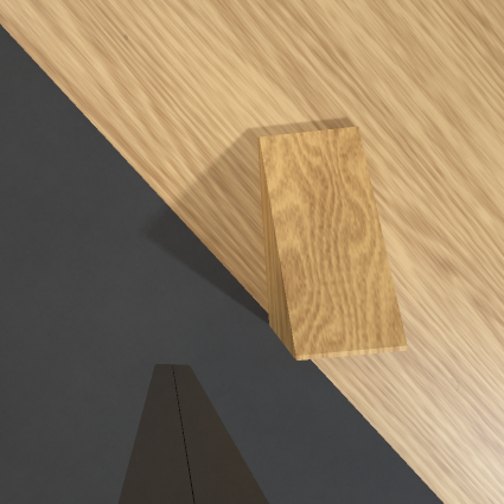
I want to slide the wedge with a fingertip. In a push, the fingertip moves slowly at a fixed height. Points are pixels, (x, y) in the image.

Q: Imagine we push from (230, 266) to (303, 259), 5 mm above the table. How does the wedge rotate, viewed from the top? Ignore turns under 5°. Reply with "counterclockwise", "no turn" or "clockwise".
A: no turn
